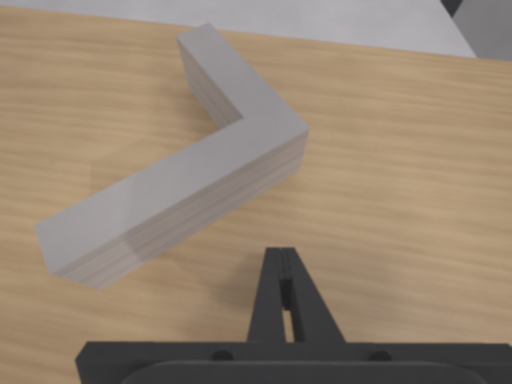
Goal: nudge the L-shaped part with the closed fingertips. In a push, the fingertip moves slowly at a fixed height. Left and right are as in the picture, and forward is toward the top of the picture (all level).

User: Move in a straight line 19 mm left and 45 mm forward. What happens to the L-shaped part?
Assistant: It slides, and turns counterclockwise by about 10° (seen from above).
